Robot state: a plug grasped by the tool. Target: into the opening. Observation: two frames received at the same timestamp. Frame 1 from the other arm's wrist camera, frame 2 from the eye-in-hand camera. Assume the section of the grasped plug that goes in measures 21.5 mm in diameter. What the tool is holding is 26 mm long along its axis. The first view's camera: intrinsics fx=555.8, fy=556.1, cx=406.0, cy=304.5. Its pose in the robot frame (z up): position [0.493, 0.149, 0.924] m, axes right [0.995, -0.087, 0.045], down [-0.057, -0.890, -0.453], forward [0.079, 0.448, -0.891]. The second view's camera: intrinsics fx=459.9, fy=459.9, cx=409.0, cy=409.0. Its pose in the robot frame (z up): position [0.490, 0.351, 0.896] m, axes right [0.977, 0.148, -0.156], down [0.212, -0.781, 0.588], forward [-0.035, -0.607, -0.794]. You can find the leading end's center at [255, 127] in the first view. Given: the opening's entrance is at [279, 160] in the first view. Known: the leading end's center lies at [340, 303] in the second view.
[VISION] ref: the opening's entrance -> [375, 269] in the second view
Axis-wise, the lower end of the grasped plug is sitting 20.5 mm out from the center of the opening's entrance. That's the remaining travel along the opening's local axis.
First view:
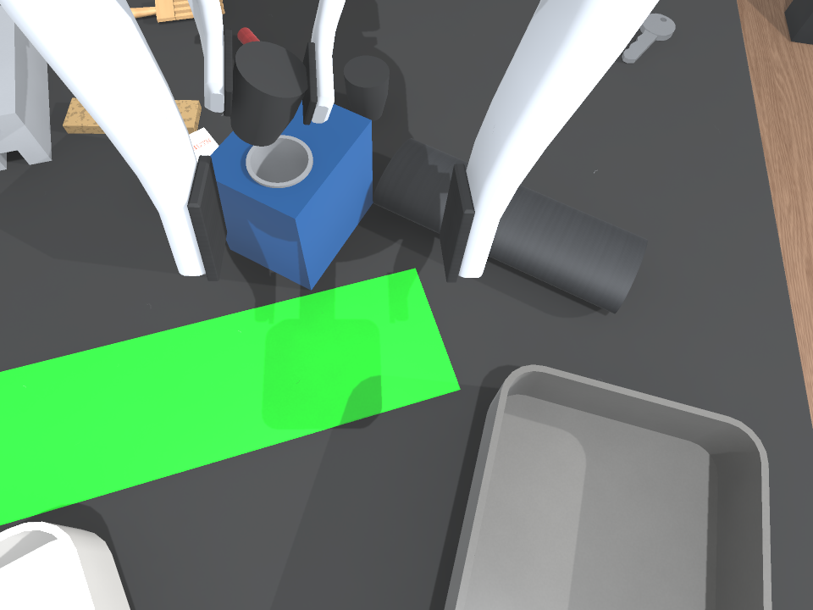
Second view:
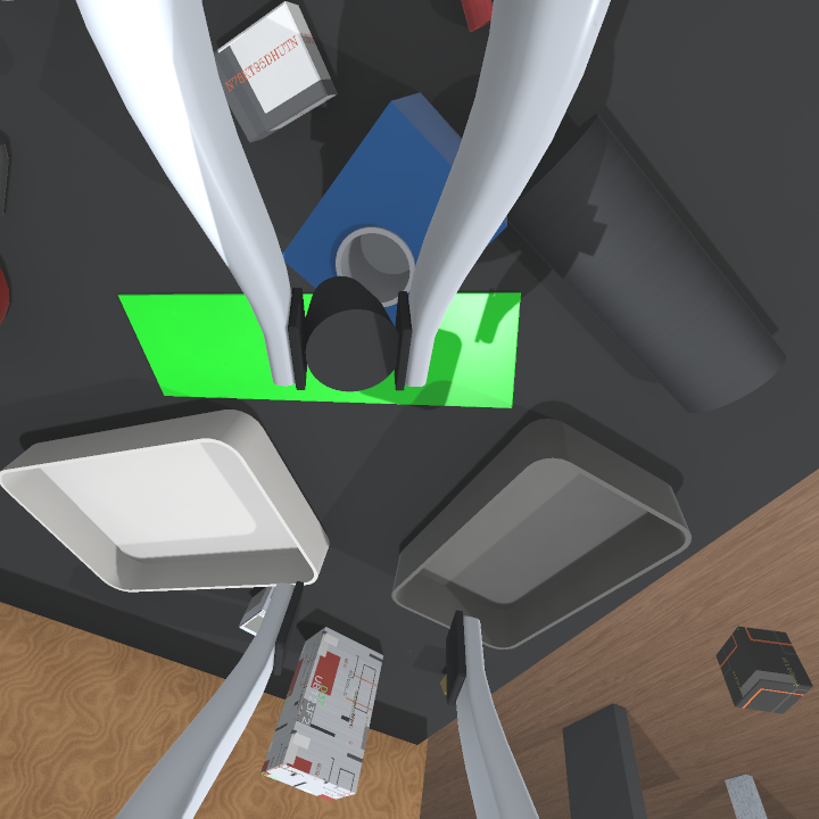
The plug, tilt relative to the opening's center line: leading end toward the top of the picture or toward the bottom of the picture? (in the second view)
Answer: up
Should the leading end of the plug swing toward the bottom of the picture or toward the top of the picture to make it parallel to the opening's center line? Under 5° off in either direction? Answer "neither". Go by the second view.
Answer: neither
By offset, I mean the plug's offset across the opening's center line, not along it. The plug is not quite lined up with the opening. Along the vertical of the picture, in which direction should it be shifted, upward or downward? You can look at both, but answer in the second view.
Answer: Upward
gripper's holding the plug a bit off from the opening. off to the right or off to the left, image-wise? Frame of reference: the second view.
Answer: to the left
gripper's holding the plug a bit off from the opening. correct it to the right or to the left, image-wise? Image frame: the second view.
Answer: to the right
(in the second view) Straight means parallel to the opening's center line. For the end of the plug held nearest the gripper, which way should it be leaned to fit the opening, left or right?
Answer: left
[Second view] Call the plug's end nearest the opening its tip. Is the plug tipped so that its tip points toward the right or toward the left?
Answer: Its tip points toward the left.
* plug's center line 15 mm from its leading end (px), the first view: [265, 95]
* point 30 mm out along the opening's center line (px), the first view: [265, 97]
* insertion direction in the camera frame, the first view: [-0.05, 0.45, 0.89]
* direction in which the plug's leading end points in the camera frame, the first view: [-0.43, 0.44, 0.79]
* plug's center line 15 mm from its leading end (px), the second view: [348, 330]
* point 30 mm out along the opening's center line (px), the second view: [349, 309]
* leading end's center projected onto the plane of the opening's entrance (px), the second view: [358, 277]
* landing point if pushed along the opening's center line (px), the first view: [265, 167]
